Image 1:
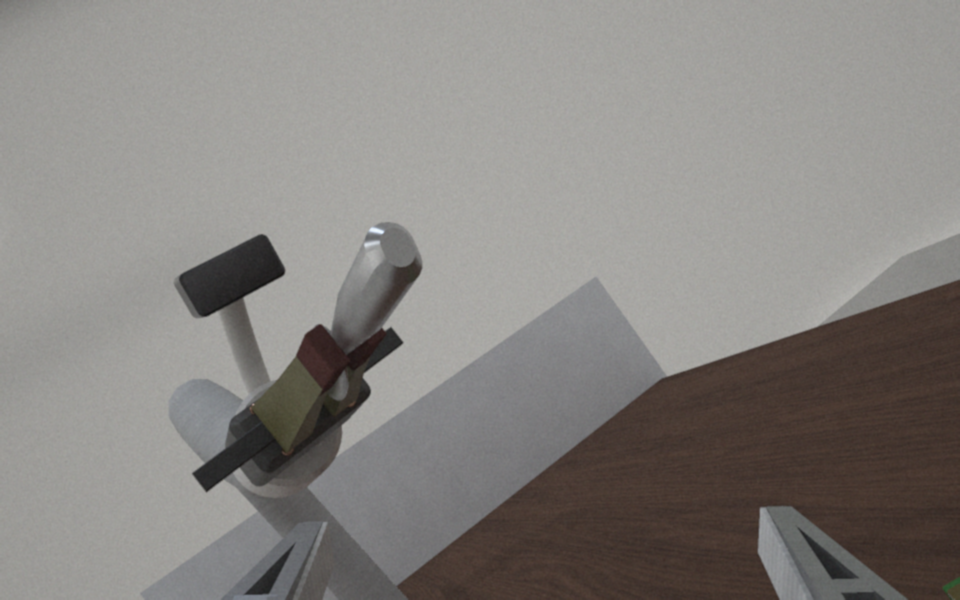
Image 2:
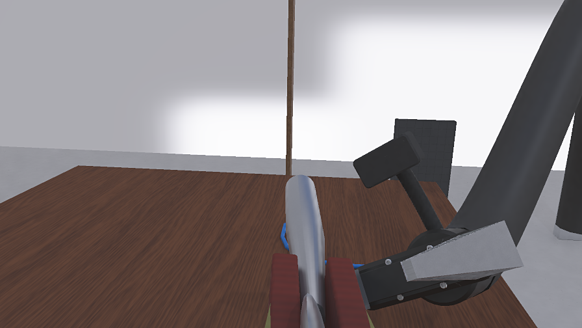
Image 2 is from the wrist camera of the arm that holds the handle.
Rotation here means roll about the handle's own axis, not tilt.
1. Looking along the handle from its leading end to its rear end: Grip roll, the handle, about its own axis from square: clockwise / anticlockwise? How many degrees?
Clockwise, 15.5°
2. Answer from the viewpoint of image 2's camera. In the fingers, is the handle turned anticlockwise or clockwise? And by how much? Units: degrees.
Anticlockwise, 15.5°
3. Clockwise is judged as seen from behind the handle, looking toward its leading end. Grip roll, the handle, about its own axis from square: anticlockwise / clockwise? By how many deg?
Anticlockwise, 15.5°
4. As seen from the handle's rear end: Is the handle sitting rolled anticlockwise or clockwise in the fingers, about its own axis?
Anticlockwise
